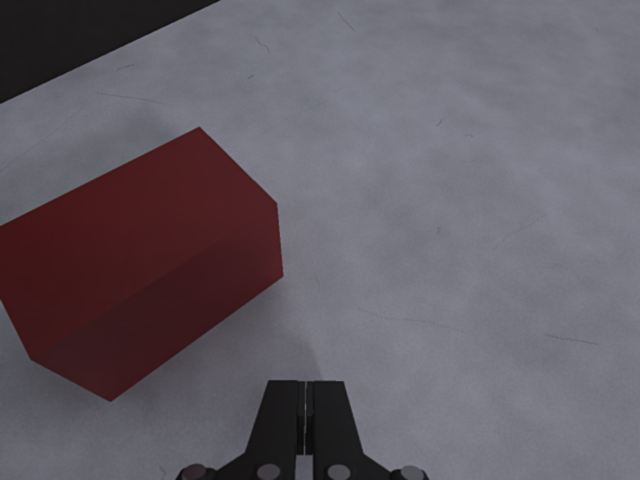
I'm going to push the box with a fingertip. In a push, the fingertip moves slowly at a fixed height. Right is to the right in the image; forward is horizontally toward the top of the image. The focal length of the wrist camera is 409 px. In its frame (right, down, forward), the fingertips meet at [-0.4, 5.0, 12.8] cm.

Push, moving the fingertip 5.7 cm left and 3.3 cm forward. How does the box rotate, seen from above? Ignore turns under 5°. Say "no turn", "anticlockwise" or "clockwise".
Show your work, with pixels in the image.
The push goes from [305, 399] to [146, 298].
In the image, it goes mostly left.
The center of mass is at [155, 261]. Projected to the push's height, it's at [168, 282].
The push's line passes below the center of mass.
Pushing left, below the center of mass, turns it clockwise.
Answer: clockwise

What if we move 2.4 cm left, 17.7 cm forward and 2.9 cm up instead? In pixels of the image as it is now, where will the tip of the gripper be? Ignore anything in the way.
[262, 4]
